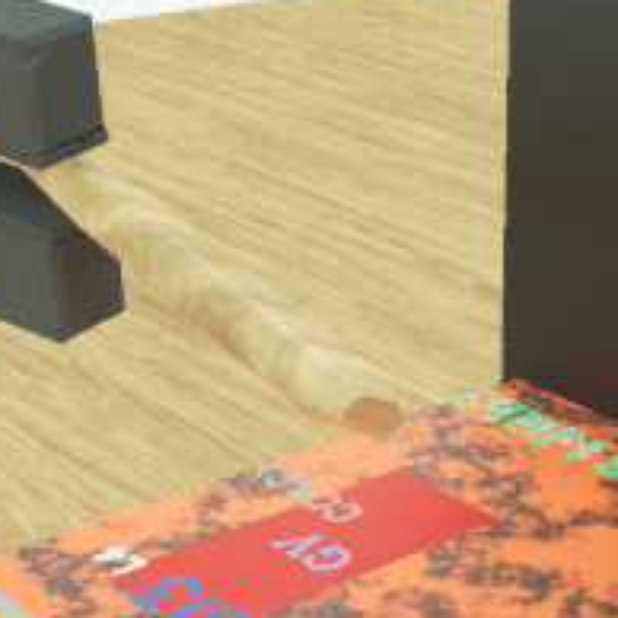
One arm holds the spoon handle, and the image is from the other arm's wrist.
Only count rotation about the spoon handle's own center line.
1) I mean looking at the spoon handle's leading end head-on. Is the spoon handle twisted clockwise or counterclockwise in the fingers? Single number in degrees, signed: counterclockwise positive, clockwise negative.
-31.1
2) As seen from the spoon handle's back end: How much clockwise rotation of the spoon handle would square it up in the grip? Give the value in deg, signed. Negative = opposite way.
31.1
